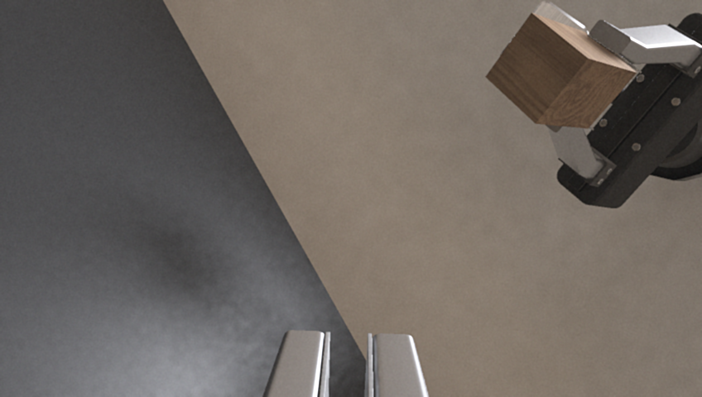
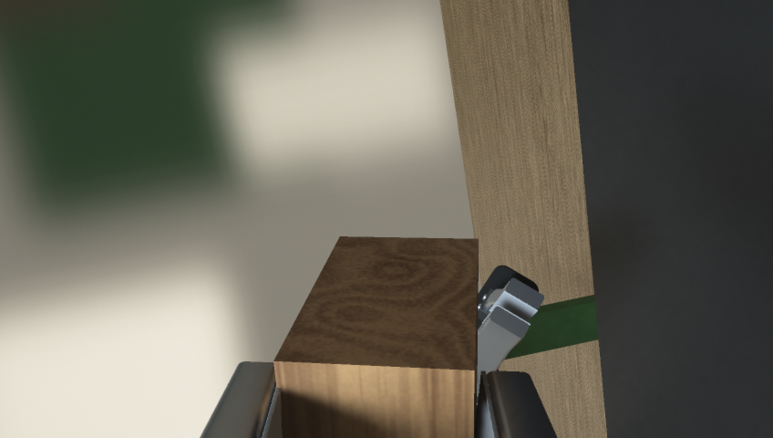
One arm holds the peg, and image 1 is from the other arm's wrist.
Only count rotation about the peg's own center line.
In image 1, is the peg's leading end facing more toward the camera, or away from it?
Toward
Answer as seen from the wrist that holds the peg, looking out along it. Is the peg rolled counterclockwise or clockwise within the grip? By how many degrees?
Counterclockwise, 4°
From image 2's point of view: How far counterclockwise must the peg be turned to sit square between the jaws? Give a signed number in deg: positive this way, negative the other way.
-4
